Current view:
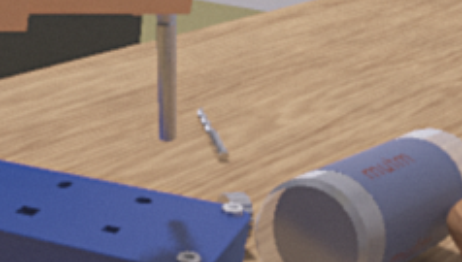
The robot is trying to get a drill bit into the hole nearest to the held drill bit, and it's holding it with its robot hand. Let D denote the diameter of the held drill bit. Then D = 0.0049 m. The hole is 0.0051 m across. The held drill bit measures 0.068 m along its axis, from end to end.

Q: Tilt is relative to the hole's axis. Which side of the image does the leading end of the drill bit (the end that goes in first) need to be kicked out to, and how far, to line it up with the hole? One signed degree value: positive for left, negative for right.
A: 6°
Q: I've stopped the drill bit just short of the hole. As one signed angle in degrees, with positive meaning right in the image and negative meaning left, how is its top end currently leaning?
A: -6°
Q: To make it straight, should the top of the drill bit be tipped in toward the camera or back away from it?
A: It should be tipped 7 degrees back away from the camera.
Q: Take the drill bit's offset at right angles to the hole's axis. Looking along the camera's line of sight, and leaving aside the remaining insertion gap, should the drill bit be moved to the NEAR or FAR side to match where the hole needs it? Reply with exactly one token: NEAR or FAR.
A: FAR
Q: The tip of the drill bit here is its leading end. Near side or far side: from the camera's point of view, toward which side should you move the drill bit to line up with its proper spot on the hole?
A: Far side
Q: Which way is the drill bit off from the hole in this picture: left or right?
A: right
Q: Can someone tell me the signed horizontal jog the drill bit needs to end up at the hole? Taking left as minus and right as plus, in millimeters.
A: -5.0 mm
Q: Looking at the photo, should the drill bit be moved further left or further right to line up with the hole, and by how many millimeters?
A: Further left, 5.0 mm
